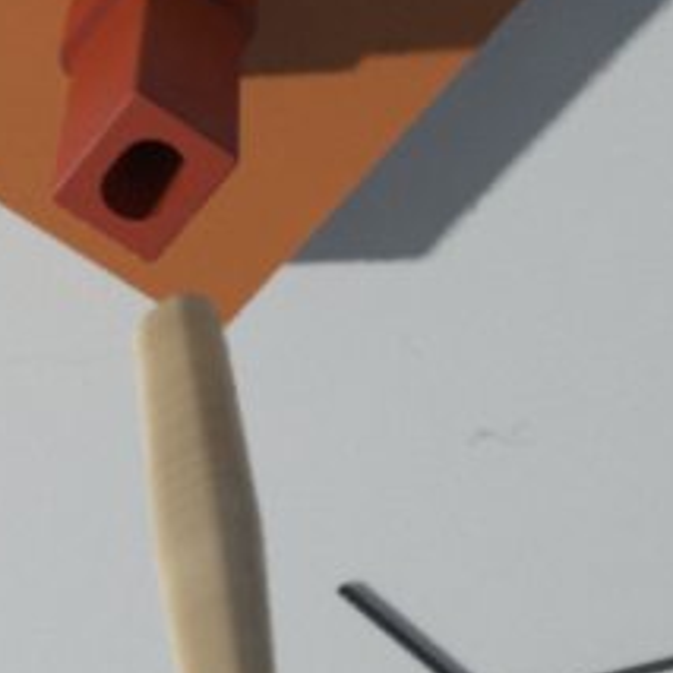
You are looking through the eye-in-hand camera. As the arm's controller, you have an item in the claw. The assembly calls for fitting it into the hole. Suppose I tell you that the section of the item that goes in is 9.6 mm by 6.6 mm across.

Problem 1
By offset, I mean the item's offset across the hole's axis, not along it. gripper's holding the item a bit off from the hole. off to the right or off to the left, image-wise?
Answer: to the right
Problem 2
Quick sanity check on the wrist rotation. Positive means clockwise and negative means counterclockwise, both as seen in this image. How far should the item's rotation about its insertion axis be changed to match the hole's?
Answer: -21°
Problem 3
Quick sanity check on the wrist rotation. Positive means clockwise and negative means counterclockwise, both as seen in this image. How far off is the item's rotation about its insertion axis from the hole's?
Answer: 21°
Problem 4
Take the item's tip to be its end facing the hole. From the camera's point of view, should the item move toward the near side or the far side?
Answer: Toward the near side.
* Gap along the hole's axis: 20 mm
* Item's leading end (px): [176, 313]
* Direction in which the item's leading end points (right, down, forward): [-0.10, -0.45, 0.89]
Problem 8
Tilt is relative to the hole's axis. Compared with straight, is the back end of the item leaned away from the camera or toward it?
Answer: Toward the camera
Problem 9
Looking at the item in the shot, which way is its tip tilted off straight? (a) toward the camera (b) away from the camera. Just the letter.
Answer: b
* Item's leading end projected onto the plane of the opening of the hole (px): [182, 216]
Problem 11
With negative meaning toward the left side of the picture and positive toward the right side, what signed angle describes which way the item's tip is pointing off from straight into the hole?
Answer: -5°
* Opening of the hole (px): [143, 180]
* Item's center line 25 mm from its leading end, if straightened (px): [166, 458]
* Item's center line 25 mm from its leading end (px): [192, 426]
